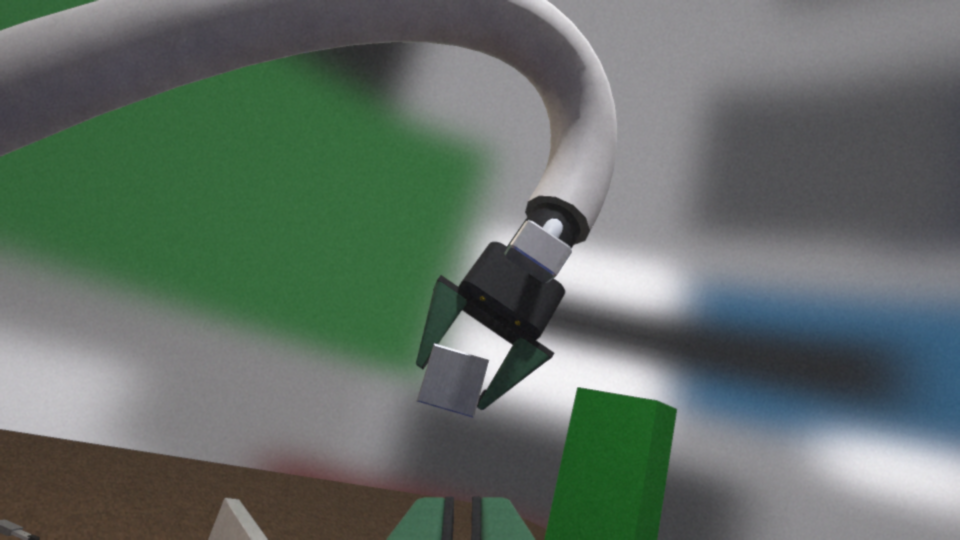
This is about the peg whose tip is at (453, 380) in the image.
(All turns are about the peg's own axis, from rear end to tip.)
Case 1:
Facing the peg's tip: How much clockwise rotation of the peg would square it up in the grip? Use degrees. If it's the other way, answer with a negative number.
18
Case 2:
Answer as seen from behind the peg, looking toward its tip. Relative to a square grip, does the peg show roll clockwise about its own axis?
yes
